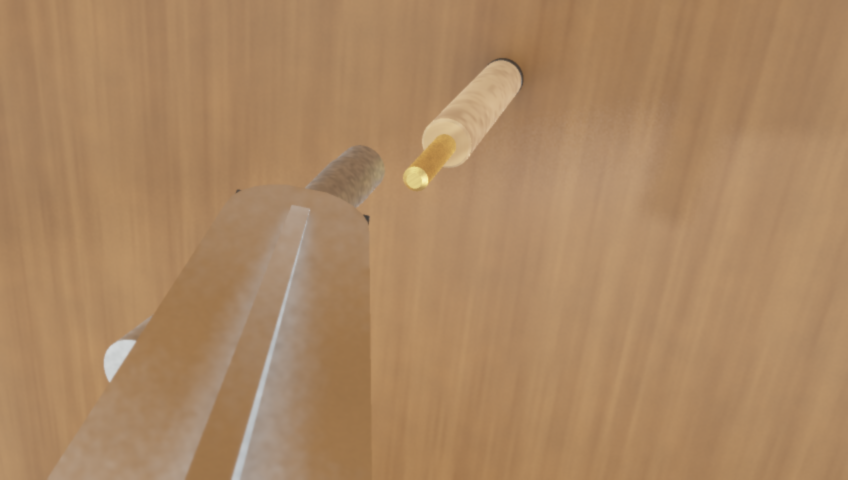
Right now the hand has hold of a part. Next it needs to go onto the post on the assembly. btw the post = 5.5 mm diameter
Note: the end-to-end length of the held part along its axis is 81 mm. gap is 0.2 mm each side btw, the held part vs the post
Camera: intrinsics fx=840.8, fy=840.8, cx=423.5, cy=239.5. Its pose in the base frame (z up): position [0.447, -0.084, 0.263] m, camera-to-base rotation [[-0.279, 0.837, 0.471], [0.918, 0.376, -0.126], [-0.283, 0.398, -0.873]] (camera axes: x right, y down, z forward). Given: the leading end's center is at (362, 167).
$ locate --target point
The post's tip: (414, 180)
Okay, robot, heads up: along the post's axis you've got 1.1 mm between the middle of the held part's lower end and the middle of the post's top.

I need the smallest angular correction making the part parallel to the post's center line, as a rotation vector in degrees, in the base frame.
[0, 0, 0]

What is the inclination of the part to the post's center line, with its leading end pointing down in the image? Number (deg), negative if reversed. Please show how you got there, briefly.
Leading end at (362, 167)
10 mm back along its center line: (345, 183)
If it were straight, that would be at (345, 183)
The difference has a component of 0.0 px up in the image
At about 4.7 px/mm, that's 0.0 / 4.7 = 0.0 mm
Its rear end leans asin(0.0 / 10) = 0° that way
Answer: 0

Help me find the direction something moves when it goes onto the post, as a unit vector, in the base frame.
[0.00, 0.00, -1.00]

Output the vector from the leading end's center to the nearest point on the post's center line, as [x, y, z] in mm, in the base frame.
[-1.0, 11.1, 0.0]

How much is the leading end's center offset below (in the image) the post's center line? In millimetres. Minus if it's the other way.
-2.2

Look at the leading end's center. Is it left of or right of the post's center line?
Left

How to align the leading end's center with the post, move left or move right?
Right

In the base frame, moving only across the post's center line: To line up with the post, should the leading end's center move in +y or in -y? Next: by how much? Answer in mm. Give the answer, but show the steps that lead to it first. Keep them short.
Move right ≈ 10.9 mm, along [-0.29, 0.96, 0.00]
Move down in the image ≈ 2.2 mm, along [0.96, 0.29, 0.00]
y: 10.9 × 0.96 + 2.2 × 0.29 = 11.1 mm
Answer: 11.1 mm +y

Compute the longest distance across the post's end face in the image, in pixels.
16

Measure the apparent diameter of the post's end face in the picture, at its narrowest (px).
15

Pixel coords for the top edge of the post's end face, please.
(414, 172)

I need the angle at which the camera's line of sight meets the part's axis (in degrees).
28

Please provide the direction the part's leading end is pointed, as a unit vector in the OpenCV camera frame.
[0.28, -0.40, 0.87]

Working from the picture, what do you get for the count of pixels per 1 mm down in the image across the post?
4.5

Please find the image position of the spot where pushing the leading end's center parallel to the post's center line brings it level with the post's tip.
(364, 165)

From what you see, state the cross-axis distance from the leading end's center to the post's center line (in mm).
11.1
